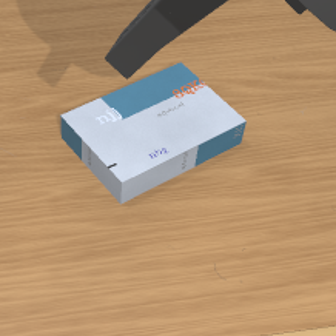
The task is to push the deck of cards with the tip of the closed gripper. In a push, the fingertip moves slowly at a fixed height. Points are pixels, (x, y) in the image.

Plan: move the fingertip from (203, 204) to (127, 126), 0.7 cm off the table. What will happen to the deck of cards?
It slides, and turns clockwise by about 20° (seen from above).
